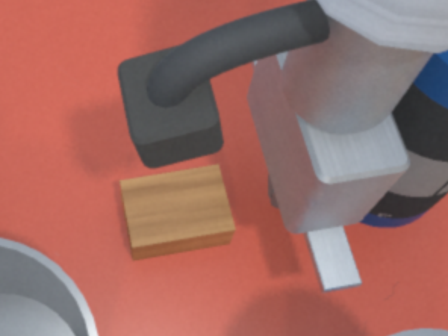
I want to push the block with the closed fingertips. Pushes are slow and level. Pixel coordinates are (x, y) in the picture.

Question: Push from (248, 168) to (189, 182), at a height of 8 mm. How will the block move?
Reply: It slides, and turns counterclockwise by about 10° (seen from above).
